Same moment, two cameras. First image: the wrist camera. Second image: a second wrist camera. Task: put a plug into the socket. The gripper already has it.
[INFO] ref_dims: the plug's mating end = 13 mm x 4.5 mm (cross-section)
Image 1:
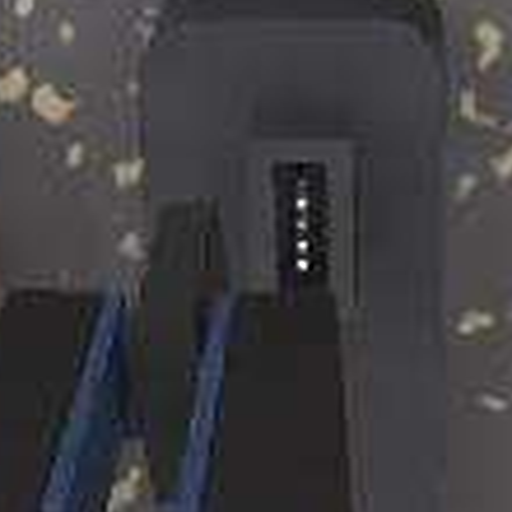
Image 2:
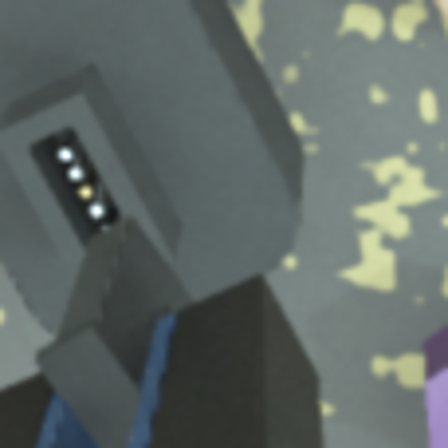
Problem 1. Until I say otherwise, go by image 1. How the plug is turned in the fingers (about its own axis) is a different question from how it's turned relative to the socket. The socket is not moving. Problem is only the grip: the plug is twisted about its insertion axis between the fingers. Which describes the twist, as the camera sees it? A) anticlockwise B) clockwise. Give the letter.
A
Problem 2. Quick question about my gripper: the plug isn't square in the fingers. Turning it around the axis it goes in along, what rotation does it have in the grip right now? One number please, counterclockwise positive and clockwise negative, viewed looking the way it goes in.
7°
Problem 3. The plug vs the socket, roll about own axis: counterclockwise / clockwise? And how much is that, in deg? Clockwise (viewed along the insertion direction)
Counterclockwise, 7°
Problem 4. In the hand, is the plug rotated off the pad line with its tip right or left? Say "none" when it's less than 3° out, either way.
none
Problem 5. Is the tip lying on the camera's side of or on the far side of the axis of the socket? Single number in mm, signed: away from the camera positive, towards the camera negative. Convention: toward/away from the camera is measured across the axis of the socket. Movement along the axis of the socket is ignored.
-2.9
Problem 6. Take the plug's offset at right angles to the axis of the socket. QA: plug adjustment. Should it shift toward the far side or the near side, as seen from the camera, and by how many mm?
Far side, 2.9 mm
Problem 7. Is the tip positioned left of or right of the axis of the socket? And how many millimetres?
Left, 7.7 mm
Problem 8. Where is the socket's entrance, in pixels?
(301, 231)
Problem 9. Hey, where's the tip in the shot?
(201, 274)
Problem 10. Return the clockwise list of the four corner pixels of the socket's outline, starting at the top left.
(272, 162), (326, 162), (329, 298), (276, 298)
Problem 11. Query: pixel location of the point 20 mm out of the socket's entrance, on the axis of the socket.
(290, 329)
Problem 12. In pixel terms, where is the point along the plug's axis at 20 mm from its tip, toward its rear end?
(177, 389)
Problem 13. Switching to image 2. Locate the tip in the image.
(154, 288)
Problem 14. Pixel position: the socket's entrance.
(83, 198)
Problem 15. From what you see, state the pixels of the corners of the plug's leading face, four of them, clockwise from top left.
(86, 239), (131, 211), (222, 337), (177, 363)
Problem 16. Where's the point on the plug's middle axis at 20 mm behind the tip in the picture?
(128, 400)
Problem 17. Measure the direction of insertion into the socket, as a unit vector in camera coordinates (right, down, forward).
[0.01, -0.27, 0.96]
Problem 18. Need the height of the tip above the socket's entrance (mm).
18.6 mm
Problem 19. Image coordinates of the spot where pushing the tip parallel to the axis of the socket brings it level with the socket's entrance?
(174, 205)
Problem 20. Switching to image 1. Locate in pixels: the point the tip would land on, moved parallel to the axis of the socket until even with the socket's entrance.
(220, 188)
